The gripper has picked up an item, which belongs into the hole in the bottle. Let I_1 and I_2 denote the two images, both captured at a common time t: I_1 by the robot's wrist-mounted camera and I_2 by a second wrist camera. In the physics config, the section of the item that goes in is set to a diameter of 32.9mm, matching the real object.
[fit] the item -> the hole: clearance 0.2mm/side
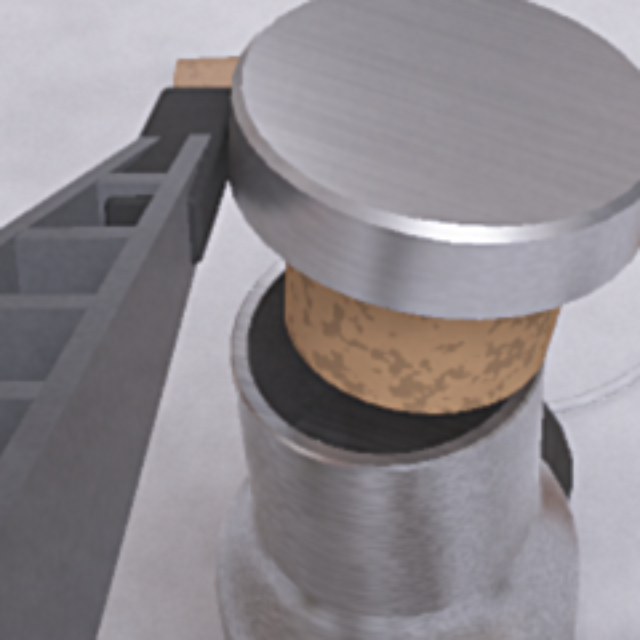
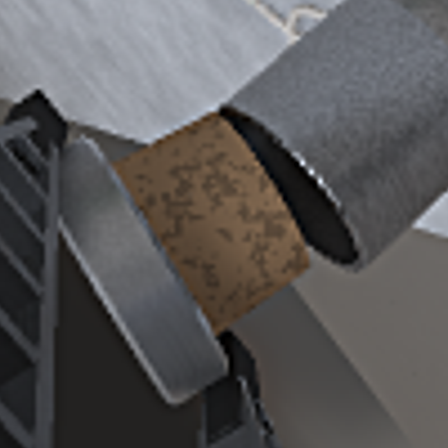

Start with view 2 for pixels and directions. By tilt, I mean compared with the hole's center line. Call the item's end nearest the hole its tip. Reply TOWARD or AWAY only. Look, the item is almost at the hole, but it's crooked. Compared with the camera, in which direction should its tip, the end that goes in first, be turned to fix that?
AWAY
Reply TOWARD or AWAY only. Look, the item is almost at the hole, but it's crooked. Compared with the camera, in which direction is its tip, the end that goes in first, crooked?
TOWARD
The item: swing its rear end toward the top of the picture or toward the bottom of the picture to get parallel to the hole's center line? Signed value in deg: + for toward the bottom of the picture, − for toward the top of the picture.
10
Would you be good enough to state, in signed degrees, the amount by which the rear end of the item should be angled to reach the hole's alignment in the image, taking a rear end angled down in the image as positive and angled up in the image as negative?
+10°
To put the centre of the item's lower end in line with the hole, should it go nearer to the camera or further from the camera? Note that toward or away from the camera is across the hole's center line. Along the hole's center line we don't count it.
Further
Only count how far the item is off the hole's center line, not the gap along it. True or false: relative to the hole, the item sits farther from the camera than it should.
False
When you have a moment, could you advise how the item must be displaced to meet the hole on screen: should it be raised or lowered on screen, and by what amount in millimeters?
Lowered, 3.4 mm
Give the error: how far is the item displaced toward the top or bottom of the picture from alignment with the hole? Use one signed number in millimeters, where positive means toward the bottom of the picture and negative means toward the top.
-3.4 mm
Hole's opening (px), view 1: (388, 335)
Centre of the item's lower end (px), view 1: (419, 314)
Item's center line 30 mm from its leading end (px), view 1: (452, 103)
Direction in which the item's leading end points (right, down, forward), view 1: [-0.14, 0.81, 0.57]
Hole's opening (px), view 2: (288, 191)
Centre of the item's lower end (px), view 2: (259, 190)
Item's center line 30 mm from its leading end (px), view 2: (106, 284)
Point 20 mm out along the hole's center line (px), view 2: (200, 269)
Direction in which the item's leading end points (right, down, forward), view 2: [0.85, -0.51, 0.12]
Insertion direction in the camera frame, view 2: [0.75, -0.63, 0.22]
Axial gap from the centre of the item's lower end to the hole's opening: 3.9 mm
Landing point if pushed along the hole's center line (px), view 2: (276, 175)
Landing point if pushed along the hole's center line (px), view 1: (419, 335)
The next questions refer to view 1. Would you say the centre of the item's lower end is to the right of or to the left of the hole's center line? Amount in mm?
Right, 3.6 mm
